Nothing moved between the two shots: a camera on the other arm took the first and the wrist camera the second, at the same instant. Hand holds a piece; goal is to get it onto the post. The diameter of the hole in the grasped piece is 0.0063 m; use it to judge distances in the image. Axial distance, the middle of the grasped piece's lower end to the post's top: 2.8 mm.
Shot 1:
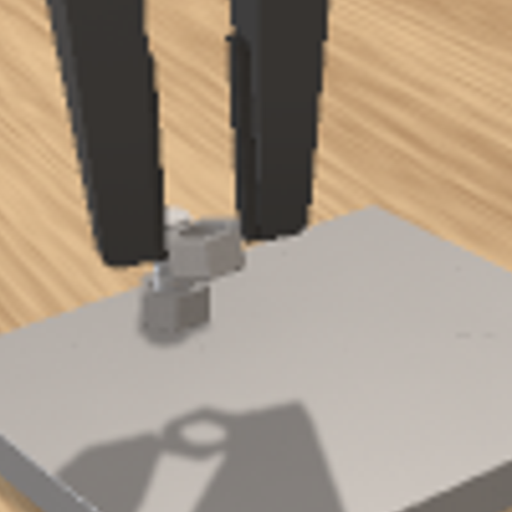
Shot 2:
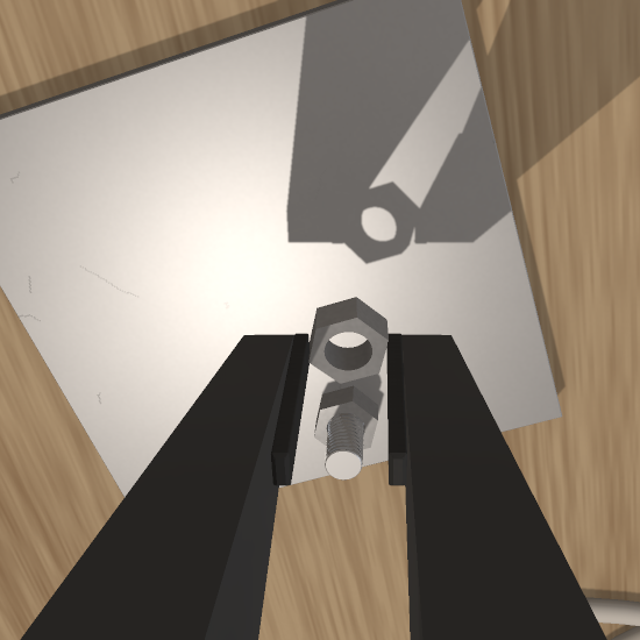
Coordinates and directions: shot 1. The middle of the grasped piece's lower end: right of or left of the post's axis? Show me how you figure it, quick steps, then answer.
Leading end at [208, 268], post at [169, 215]
Gap along the axis ≈ 2.8 mm
Pushed straight on, it lands at [209, 288]
Its miss has a component of 35.2 px right
Scale that way ≈ 7.44 px/mm
Offset = 35.2 / 7.44 = 4.7 mm
Answer: right

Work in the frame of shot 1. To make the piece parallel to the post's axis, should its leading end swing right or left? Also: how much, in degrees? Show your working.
Leading end at [208, 268]
10 mm back along its center line: [197, 193]
If it were straight, that would be at [203, 195]
The difference has a component of 5.8 px left
At about 7.81 px/mm, that's 5.8 / 7.81 = 0.7 mm
Its tail end leans asin(0.7 / 10) = 4° that way, so its leading end points right
Answer: left, 4°

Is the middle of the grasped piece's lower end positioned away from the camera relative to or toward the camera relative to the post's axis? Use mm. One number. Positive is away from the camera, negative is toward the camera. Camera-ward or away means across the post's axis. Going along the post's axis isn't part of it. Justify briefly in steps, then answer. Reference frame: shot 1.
Shot 1: leading end at [208, 268], post at [169, 215]
Shot 2: leading end at [348, 329], post at [343, 465]
Let g be the gap along the axis, d the offset away from shot 1's camera, and s the offset to the right in shot 1
s ≈ 4.7 mm
In shot 1 it looks -7.1 mm out along the axis: 0.92 g + 0.39 d = -7.1
In shot 2 it looks -18.4 mm out along the axis: 0.6 g + 0.79 d - 0.13 s = -18.4
Solving: g = 2.7 mm, d = -24.6 mm
Answer: -24.6

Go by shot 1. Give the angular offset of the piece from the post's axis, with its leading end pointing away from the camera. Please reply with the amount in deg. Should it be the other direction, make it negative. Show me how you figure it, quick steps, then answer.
If it were straight, the piece would be seen about 66° from end-on
It's seen about 73° from end-on
Its tail end leans 73 - 66 = 7° away from the camera, so its leading end points toward the camera
Answer: -7
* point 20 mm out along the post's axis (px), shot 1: [160, 80]
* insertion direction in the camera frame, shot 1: [0.05, 0.98, 0.18]
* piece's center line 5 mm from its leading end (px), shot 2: [348, 351]
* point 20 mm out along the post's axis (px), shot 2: [337, 557]
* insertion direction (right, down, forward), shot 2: [0.00, -0.49, 0.87]
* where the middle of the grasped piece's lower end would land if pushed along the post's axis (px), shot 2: [348, 319]
